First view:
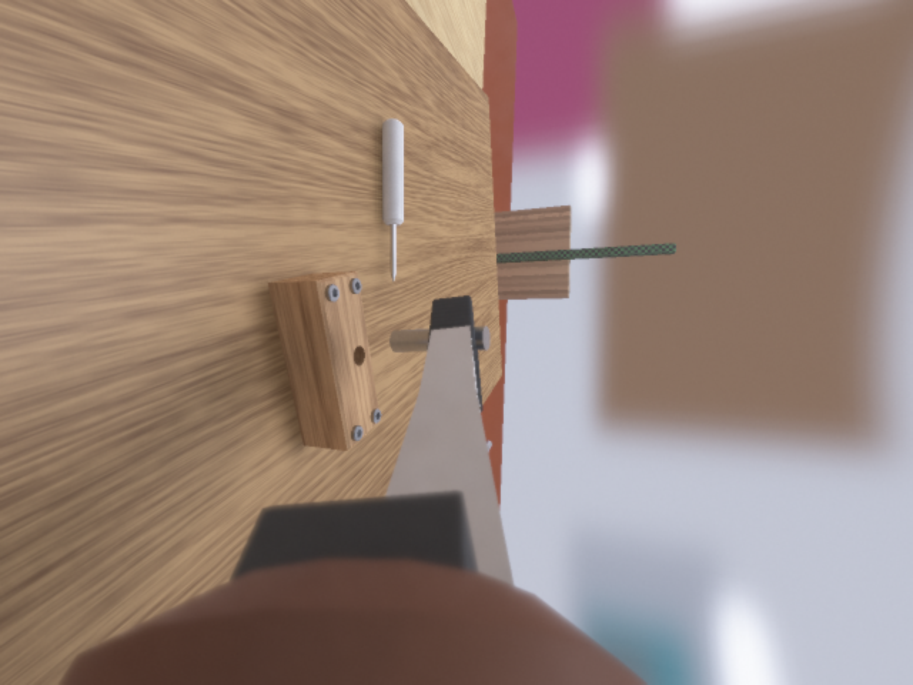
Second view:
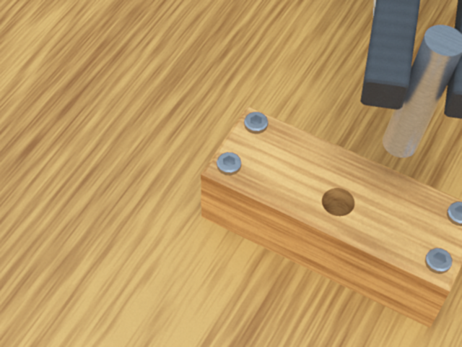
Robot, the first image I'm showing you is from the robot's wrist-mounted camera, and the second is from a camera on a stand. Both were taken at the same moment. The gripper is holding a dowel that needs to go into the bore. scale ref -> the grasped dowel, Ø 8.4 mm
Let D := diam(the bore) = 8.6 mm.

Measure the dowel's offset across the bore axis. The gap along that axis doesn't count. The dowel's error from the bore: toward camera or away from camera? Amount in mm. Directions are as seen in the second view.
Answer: Away from camera, 6.3 mm.
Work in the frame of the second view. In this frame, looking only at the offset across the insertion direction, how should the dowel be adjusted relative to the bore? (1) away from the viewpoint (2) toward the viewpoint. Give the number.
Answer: 2
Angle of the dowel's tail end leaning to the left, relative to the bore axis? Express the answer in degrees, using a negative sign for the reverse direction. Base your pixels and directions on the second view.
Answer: -4
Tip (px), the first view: (395, 341)
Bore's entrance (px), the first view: (359, 355)
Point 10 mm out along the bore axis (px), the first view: (380, 356)
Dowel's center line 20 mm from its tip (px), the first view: (443, 339)
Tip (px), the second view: (399, 143)
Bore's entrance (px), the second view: (338, 202)
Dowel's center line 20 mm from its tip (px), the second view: (423, 90)
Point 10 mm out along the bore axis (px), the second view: (343, 181)
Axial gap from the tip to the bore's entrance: 22.8 mm
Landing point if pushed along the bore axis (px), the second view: (383, 193)
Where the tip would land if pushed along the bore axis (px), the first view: (344, 340)
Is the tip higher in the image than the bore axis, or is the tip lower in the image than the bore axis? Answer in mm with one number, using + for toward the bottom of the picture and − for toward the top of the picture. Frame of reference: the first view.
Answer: -6.2
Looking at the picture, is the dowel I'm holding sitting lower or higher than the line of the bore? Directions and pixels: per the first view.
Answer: higher
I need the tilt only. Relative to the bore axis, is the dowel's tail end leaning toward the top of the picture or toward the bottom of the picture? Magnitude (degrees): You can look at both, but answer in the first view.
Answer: Up, 3°
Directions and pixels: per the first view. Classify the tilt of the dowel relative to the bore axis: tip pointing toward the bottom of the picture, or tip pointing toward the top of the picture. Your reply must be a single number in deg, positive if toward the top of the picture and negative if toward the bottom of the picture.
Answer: -3
